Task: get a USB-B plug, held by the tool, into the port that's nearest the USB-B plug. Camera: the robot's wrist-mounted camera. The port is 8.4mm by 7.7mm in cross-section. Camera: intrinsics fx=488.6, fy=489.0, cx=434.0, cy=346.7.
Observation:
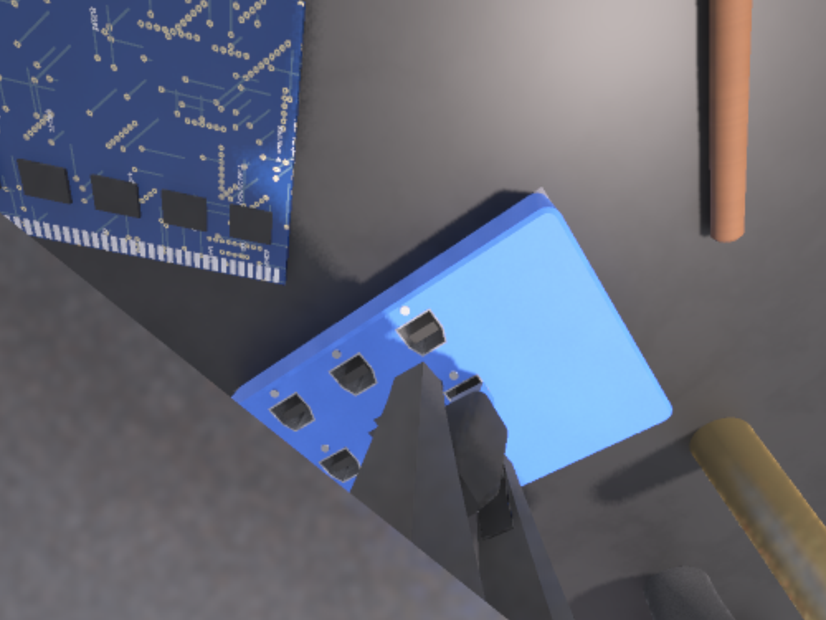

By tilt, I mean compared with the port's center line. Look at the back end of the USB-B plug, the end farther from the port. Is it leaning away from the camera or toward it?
Toward it
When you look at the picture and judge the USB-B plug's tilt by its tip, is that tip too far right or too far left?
The tip is too far right.
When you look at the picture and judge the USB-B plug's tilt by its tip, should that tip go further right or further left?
The tip should go further left.
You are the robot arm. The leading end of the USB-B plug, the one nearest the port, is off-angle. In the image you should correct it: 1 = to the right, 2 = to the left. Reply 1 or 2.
2
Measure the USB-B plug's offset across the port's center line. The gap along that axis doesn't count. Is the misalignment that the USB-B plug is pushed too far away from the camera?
No
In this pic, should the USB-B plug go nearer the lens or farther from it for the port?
Farther
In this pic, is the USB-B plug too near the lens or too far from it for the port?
Too near
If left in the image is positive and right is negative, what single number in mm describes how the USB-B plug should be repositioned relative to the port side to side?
+1.3 mm
